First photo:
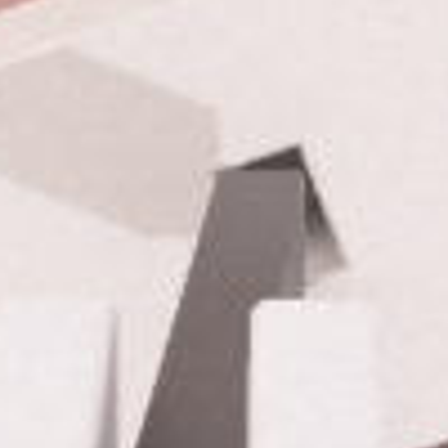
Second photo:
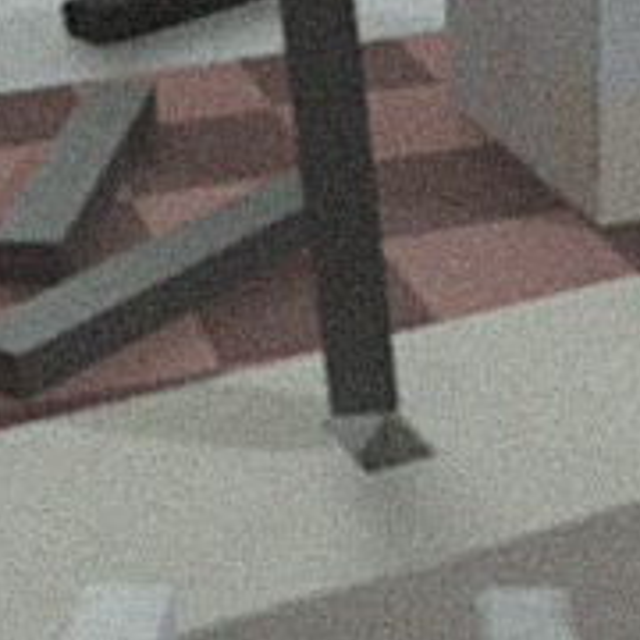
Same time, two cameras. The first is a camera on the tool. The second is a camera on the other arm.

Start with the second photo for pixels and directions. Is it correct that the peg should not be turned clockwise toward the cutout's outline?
Yes
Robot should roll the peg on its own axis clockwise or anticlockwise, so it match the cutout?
anticlockwise
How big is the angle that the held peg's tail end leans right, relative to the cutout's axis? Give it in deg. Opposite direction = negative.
-3.1
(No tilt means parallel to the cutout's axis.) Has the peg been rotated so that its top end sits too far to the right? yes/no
no
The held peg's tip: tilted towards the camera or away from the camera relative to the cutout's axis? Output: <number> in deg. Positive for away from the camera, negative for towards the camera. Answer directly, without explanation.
2.0
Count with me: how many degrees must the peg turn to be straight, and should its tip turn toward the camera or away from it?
2.0 degrees, toward the camera.
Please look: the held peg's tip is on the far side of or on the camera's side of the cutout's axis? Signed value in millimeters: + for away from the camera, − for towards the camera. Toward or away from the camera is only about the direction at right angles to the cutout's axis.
1
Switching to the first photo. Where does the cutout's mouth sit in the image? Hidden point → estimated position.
x=279, y=222
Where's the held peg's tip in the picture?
x=262, y=230
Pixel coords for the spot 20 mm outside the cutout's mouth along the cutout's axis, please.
x=273, y=320
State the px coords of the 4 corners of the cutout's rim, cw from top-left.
x=212, y=175, x=298, y=145, x=346, y=268, x=261, y=298
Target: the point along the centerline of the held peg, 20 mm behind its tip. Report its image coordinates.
x=235, y=341
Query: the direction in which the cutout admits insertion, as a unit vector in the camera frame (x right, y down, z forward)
[0.04, -0.18, 0.98]
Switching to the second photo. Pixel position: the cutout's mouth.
x=379, y=438
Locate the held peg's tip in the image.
x=363, y=390
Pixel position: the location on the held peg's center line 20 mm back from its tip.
x=338, y=182
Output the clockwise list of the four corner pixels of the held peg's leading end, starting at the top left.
x=332, y=370, x=388, y=364, x=395, y=411, x=336, y=418
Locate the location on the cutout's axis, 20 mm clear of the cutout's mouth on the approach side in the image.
x=368, y=228
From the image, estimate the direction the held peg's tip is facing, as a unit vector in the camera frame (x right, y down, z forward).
[0.10, 0.89, 0.44]
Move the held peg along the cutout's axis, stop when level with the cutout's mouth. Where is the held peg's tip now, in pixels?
x=365, y=434
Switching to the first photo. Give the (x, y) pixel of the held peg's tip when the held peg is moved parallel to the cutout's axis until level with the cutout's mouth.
x=263, y=211
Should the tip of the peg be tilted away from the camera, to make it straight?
Yes
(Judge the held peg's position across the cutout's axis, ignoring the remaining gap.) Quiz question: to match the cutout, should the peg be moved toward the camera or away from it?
Away from it
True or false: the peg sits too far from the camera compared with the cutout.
False
